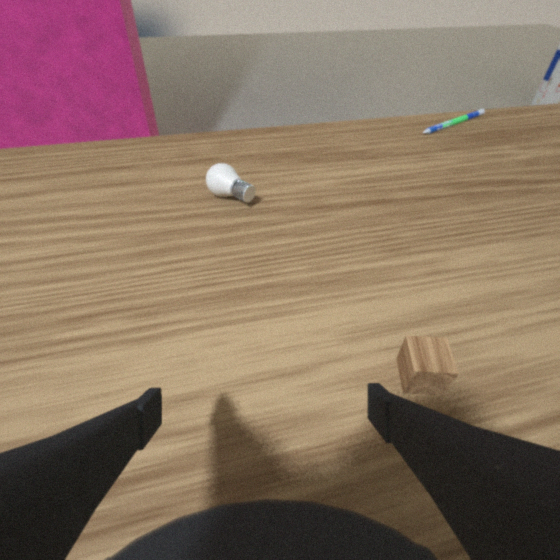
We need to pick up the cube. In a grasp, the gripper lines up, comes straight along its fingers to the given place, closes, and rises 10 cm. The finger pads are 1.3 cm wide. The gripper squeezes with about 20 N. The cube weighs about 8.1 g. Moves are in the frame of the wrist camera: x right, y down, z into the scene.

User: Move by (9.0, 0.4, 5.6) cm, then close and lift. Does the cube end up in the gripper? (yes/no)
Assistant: yes

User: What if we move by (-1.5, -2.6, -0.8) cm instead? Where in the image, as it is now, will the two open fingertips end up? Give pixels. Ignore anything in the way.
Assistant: (116, 346) and (334, 342)

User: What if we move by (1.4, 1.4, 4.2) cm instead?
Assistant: (213, 405) and (374, 401)

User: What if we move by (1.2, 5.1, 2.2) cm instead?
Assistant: (201, 498) and (381, 492)

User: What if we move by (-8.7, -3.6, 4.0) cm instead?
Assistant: (20, 311) and (186, 308)

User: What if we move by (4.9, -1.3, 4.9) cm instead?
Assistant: (280, 352) and (435, 350)

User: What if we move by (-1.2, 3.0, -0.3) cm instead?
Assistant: (130, 481) and (339, 474)

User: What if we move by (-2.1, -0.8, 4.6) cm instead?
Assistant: (150, 362) and (309, 359)

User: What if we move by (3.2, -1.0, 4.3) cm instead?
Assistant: (247, 359) and (407, 356)
